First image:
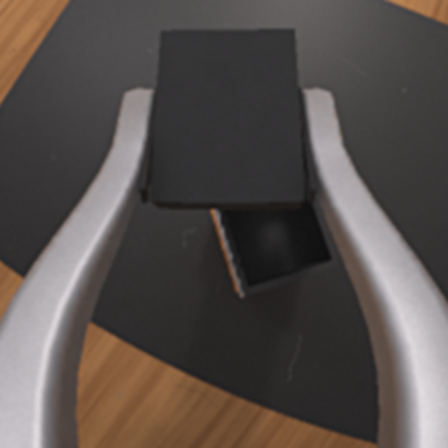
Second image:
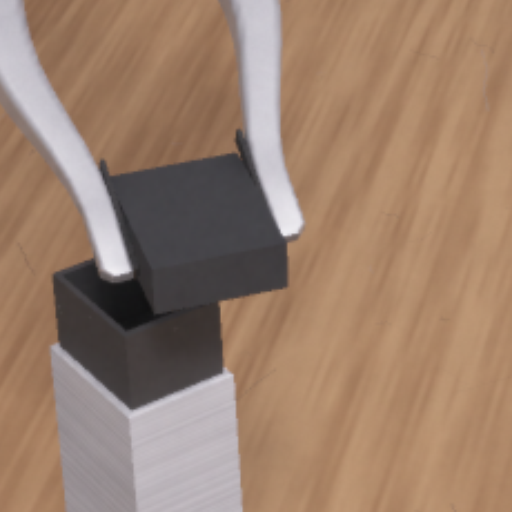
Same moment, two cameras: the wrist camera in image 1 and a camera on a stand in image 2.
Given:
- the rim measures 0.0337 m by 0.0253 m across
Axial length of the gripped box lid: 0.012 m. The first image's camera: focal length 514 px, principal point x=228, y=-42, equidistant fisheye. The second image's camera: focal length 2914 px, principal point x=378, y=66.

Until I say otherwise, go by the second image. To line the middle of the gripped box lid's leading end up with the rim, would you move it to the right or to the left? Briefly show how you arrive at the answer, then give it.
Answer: Bottom at x=198, y=254, rim at x=134, y=286
Gap along the axis ≈ 18.9 mm
Pushed straight on, it lands at x=202, y=324
Its miss has a component of 64.9 px to the right
Scale that way ≈ 4.35 px/mm
Offset = 64.9 / 4.35 = 14.9 mm
Answer: Left
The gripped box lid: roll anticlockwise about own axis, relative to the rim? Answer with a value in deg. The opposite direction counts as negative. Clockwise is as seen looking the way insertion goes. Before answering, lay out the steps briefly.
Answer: Across its bottom, its midline runs from x=132, y=267 to x=263, y=241
Matched to the rim, that would run from x=139, y=277 to x=254, y=231
So it's rolled about 16° clockwise
Answer: -16
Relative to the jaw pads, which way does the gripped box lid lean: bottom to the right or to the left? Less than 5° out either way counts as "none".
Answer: none
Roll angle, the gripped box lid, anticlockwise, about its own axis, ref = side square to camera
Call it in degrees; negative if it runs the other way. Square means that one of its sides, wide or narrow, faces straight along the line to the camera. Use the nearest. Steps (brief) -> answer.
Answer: Across its bottom, its midline runs from x=132, y=267 to x=263, y=241
Square to the camera, that would run from x=129, y=257 to x=265, y=250
So it's rolled about 14° anticlockwise
Answer: 14
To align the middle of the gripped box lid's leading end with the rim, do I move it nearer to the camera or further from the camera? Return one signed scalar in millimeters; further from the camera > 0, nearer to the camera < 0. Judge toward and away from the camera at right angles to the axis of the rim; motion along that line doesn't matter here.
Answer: 18.0
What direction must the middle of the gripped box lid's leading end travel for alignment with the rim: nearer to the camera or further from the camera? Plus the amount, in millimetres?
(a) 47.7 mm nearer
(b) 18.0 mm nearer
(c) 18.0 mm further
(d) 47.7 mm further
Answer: c
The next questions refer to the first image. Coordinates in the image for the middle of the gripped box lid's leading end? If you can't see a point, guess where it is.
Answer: x=229, y=127
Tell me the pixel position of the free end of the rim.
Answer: x=273, y=221
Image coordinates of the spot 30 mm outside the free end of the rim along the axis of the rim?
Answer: x=280, y=211
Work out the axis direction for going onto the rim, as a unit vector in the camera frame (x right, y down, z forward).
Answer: [0.03, 0.55, 0.84]
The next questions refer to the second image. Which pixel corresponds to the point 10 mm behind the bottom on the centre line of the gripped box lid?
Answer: x=196, y=217
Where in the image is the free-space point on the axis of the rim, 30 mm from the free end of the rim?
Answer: x=125, y=176
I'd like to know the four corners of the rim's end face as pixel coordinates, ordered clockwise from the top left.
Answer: x=51, y=273, x=144, y=238, x=219, y=299, x=125, y=337
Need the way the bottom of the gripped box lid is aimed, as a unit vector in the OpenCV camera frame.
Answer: [0.01, 0.86, 0.52]
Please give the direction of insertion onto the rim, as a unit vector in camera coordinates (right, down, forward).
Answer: [0.03, 0.88, 0.48]
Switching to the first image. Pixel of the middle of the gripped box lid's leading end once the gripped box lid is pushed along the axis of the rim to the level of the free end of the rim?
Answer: x=231, y=144
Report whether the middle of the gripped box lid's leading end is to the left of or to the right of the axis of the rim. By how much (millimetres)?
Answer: 10.5 mm left
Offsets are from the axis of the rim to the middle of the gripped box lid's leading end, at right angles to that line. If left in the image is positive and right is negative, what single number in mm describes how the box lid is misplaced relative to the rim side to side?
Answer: +10.5 mm
